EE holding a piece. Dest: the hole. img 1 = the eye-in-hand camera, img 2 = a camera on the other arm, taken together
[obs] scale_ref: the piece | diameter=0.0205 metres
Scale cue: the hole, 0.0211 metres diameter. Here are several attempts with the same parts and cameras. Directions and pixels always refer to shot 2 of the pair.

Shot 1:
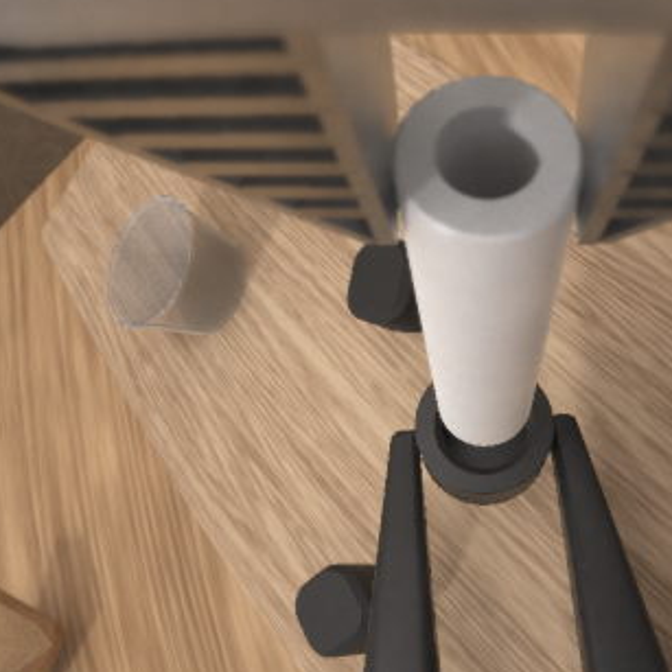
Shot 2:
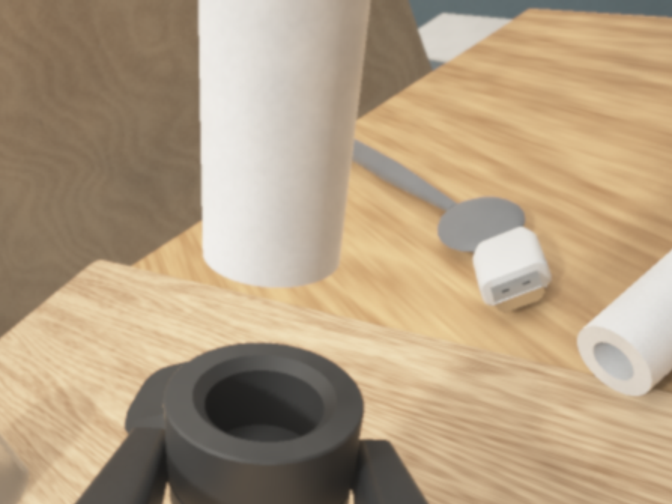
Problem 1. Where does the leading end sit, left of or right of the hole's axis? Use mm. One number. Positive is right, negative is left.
0
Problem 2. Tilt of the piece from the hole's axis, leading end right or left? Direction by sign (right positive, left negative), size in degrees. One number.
0
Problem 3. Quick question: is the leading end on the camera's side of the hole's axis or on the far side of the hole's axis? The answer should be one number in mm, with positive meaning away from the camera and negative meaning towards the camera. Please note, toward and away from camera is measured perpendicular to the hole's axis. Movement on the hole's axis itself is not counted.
0
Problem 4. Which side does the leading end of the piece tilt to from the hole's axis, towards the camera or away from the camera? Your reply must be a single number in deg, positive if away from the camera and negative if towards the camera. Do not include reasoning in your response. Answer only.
0
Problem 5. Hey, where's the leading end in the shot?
(272,254)

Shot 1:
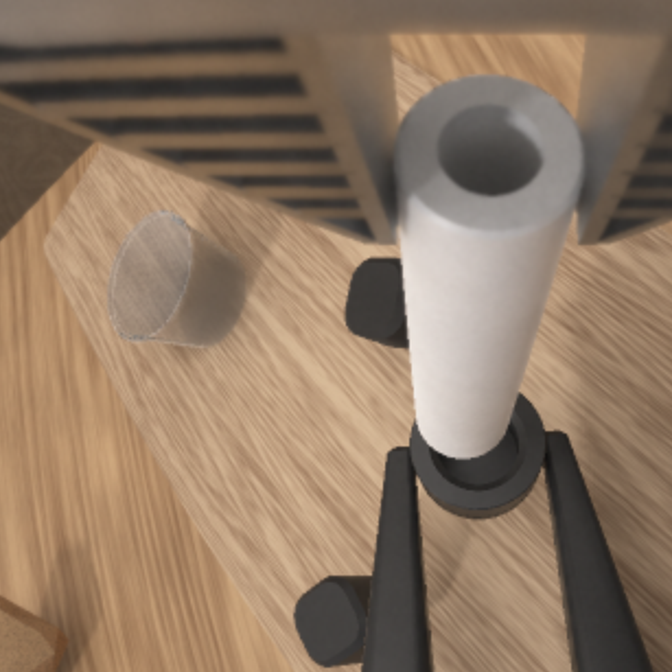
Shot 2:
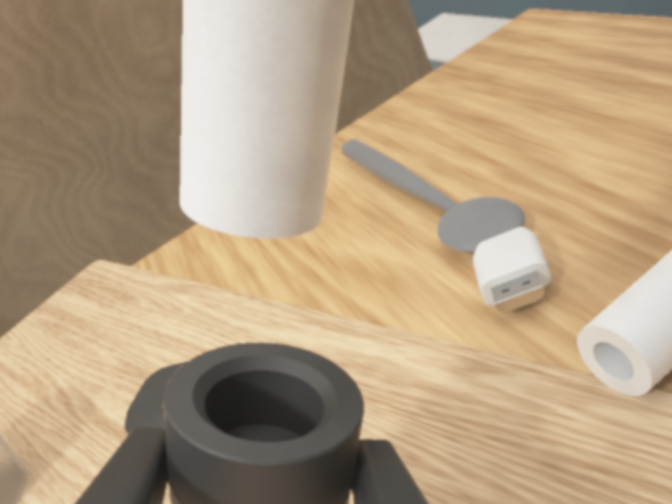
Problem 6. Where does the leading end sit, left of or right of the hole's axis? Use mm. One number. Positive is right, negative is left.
-3
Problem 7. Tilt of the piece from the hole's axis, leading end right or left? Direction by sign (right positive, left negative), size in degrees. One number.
-3
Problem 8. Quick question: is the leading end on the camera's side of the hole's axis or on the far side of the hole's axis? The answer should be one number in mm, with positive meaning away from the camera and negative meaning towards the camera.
1
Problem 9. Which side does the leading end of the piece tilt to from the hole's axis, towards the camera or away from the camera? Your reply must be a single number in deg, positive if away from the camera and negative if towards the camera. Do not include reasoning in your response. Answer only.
-1
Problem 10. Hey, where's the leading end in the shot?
(252,207)
